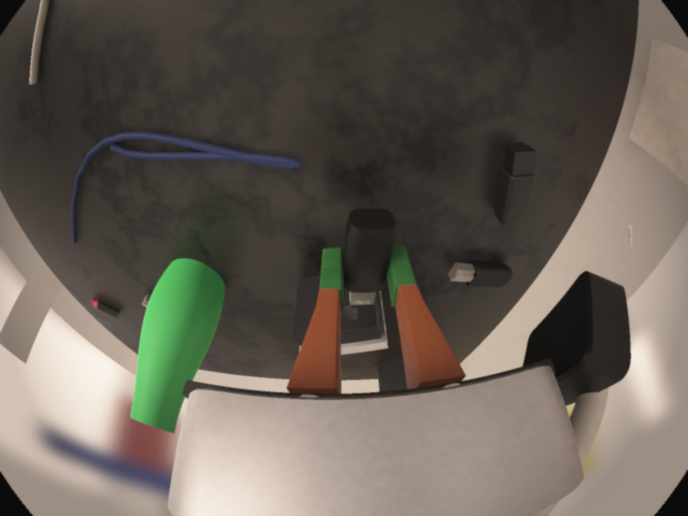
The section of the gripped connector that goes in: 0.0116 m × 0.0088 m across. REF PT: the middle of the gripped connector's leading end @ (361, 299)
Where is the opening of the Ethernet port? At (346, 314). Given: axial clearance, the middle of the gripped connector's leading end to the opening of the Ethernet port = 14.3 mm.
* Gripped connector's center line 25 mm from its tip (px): (365, 266)
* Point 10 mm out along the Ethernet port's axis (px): (342, 305)
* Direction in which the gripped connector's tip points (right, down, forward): [-0.03, 0.70, 0.72]
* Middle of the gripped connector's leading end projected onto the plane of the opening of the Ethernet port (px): (366, 313)

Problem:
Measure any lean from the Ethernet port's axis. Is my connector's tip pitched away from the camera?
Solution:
Yes.

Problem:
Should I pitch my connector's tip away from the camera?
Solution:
No.

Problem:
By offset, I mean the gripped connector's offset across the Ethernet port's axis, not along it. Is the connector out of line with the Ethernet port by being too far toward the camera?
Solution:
Yes

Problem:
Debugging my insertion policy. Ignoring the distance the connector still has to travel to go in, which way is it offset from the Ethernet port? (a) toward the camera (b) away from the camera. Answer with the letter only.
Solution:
a

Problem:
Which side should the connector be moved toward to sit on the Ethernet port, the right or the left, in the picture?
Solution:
left

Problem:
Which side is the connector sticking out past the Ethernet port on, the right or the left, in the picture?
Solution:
right

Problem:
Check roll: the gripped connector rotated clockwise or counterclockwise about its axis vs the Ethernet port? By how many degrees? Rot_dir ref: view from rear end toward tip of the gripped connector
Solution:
0.0 degrees
